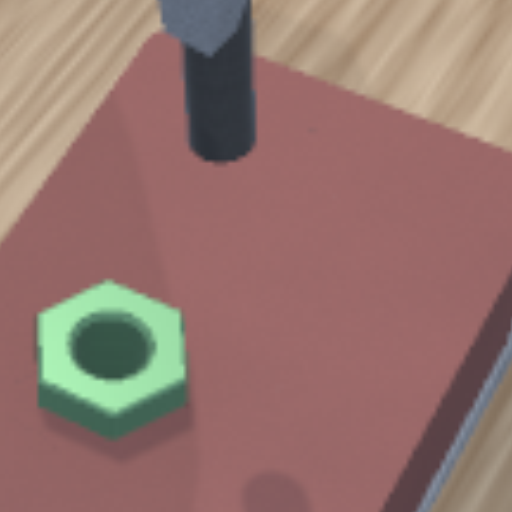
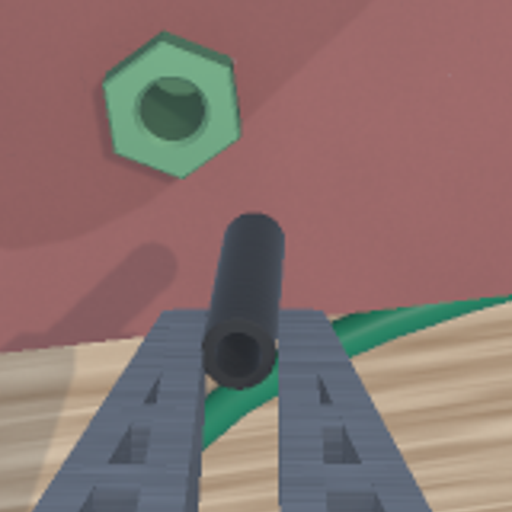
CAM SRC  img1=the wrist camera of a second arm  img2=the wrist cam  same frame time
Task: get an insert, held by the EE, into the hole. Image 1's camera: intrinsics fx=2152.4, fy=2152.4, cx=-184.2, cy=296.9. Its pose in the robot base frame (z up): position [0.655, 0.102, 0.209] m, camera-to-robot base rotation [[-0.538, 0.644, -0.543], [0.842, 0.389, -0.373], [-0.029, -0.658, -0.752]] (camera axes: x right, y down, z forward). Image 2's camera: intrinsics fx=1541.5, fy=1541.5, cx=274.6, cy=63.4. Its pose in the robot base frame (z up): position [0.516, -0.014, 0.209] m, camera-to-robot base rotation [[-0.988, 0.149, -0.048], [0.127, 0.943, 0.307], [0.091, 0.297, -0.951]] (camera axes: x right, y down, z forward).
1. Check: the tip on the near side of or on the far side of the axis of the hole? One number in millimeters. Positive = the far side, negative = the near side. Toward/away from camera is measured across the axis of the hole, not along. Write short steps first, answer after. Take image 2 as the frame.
Image 2: tip at (254, 242), hole at (171, 112)
Image 1: tip at (221, 137), hole at (111, 345)
Let g be the gap along the axis, d the offset away from image 2's camera, and s the offset to the right in image 2
s ≈ 10.6 mm
In image 2 it looks 11.6 mm out along the axis: 0.34 g + 0.94 d - 0.08 s = 11.6
In image 1 it looks 20.4 mm out along the axis: 0.58 g - 0.51 d + 0.63 s = 20.4
Solving: g = 26.8 mm, d = 3.6 mm
=> 3.6
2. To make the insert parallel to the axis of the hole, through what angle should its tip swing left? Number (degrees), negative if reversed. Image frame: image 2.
3
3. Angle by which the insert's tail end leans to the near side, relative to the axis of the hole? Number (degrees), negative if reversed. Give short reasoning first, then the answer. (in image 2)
If it were straight, the insert would be seen about 25° from end-on
It's seen about 19° from end-on
Its tail end leans 25 - 19 = 6° to the near side, so its tip points to the far side
=> 6
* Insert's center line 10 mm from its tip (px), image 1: (218, 64)
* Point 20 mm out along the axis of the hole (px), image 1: (118, 225)
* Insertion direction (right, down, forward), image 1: [0.08, 0.60, 0.80]
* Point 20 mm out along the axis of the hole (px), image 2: (159, 176)
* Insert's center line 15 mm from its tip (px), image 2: (246, 293)
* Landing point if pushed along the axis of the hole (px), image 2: (257, 149)
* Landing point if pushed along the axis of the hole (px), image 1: (203, 303)
